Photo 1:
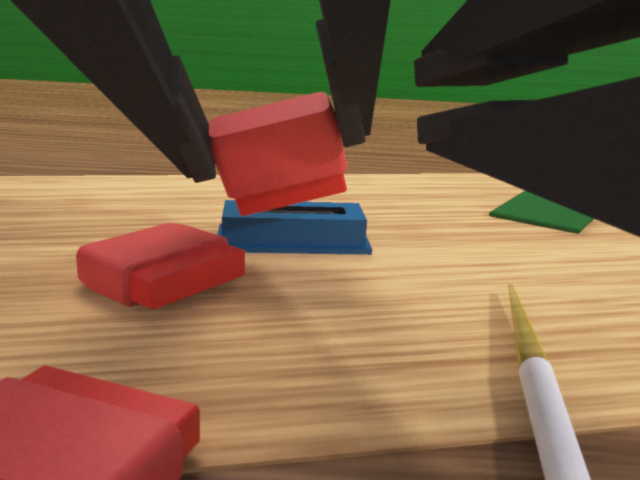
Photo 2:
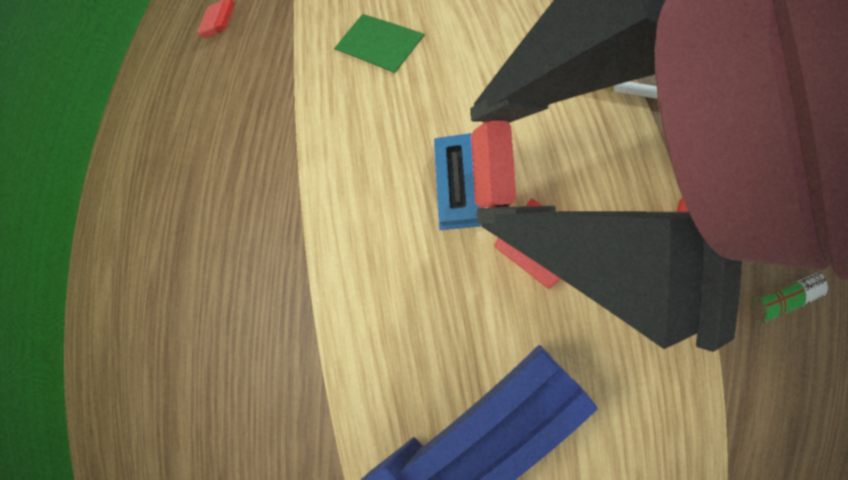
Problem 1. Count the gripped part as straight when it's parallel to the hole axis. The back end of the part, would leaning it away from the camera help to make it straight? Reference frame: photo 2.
Yes

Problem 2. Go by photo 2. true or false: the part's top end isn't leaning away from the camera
true

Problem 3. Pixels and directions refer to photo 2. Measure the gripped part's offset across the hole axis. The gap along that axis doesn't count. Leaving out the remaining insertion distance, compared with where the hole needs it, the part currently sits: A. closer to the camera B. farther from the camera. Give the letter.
A

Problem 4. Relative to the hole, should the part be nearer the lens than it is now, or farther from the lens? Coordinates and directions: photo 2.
Farther

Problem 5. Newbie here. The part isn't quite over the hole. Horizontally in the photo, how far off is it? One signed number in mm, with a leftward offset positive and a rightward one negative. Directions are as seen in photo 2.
-12.9 mm

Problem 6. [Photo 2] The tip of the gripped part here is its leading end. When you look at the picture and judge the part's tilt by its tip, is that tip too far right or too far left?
The tip is too far left.

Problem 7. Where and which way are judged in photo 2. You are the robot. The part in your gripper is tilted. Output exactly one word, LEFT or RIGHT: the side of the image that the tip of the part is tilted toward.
LEFT

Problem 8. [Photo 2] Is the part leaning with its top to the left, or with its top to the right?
Top to the right
